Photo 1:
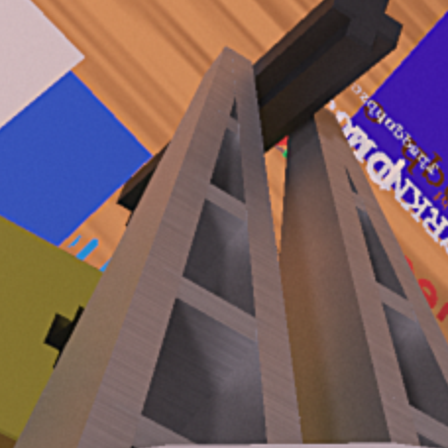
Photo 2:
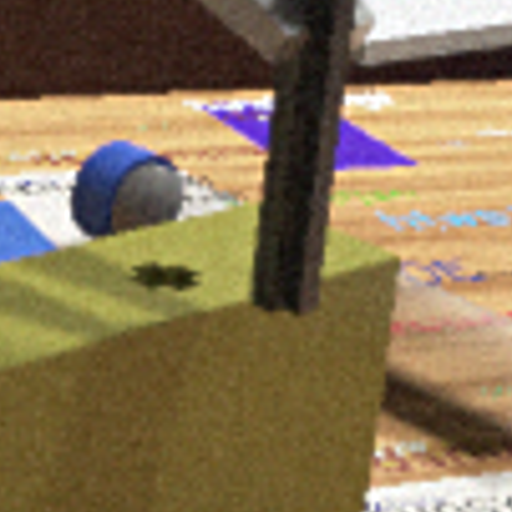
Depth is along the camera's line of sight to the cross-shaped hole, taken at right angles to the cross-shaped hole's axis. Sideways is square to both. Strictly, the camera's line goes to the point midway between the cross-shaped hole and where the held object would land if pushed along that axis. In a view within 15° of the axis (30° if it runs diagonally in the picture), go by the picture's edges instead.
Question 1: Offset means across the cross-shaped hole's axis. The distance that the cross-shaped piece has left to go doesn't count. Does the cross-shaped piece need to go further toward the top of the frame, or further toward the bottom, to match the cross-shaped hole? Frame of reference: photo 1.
Further toward the bottom
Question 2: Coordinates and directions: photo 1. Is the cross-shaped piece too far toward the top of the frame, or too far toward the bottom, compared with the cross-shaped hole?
Too far toward the top
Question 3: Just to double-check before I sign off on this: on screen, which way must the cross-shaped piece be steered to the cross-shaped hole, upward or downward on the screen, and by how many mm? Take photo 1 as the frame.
Downward, 9.3 mm
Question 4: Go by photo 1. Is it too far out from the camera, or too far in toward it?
Too far out from the camera, 19.6 mm.
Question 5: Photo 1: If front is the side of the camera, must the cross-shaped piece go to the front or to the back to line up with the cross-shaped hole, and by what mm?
To the front, 19.6 mm.
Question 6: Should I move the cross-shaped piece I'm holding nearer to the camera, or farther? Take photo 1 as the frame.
I should move it nearer.
